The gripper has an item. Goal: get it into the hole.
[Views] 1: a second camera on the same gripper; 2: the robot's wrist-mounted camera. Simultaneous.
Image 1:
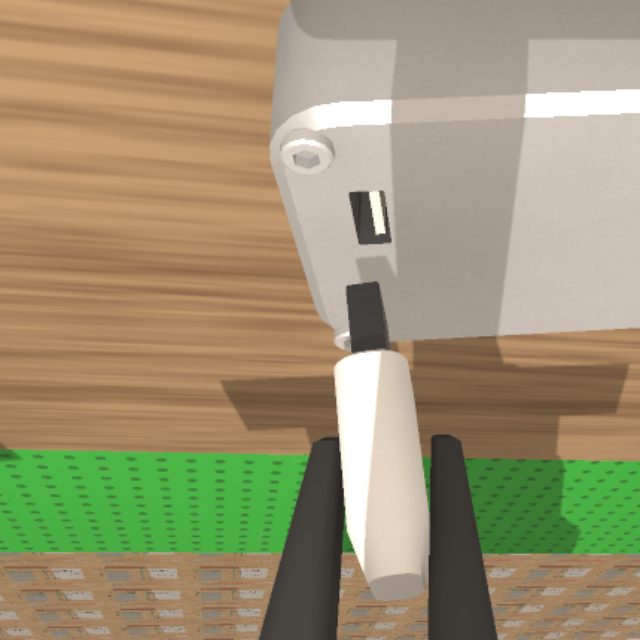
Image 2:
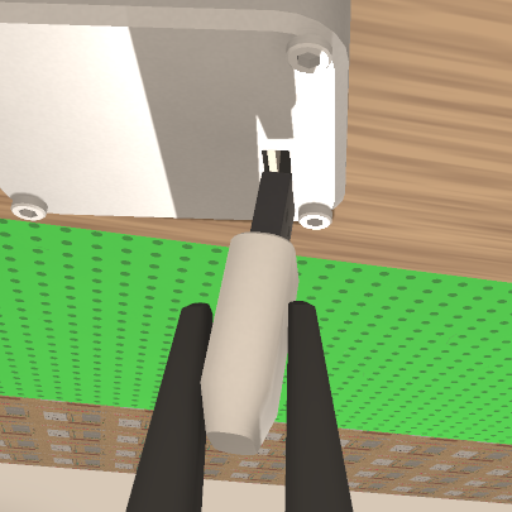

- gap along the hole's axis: 9.0 mm

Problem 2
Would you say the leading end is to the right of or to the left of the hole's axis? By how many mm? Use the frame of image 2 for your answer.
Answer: right, 0.6 mm
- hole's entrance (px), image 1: (371, 218)
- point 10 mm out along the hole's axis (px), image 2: (273, 220)
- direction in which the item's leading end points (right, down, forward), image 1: [-0.16, -0.85, 0.50]
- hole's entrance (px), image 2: (277, 169)
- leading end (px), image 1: (367, 305)
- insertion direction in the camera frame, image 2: [0.03, -0.86, 0.51]
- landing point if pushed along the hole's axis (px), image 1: (367, 252)
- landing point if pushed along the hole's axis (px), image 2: (283, 143)
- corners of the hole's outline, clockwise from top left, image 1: (348, 192), (384, 190), (391, 243), (358, 244)
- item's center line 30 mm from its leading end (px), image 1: (389, 510)

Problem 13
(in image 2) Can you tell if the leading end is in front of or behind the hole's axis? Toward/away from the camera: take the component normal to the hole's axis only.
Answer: in front
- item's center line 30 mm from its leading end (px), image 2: (245, 375)
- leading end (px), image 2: (279, 191)

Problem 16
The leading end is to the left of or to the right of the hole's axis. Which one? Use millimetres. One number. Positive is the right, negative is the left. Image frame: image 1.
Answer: -0.5
